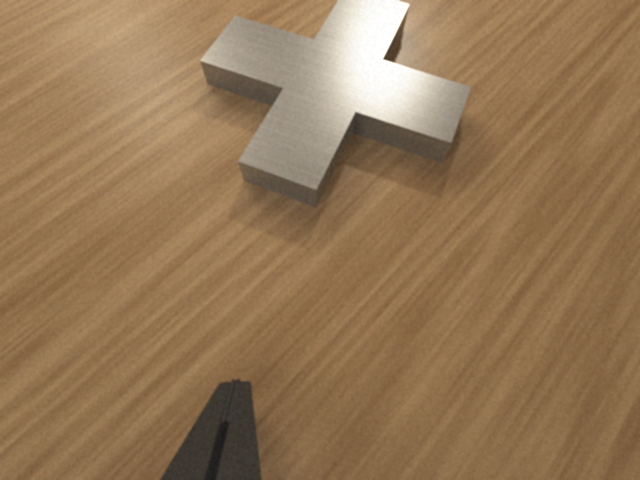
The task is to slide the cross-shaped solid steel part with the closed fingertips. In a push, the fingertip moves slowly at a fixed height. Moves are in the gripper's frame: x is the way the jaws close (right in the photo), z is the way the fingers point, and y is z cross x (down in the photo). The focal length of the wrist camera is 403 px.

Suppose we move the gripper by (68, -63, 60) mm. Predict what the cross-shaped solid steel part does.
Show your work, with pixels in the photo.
The push goes from (237, 392) to (447, 115).
In the photo, it goes mostly up.
The center of mass is at (333, 85).
The push's line passes right of the center of mass.
Pushing up, right of the center of mass, turns it counterclockwise.
Answer: It slides, and turns counterclockwise by about 20° (seen from above).
